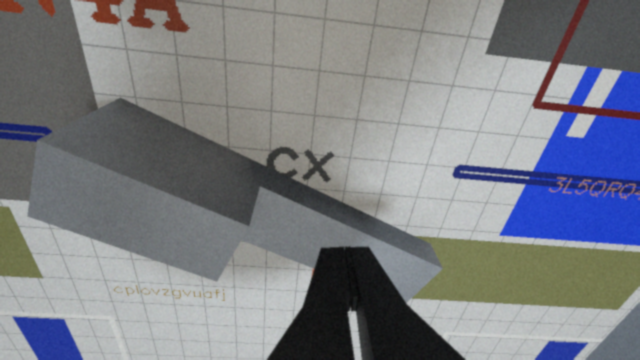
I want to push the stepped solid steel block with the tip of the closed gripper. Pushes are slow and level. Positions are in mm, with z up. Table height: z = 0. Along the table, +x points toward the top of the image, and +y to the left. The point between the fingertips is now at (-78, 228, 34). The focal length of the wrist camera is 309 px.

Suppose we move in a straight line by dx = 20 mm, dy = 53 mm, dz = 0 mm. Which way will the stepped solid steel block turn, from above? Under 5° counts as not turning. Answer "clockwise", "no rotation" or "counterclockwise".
counterclockwise

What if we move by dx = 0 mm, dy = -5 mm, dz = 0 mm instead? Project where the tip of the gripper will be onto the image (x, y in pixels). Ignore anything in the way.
(359, 253)
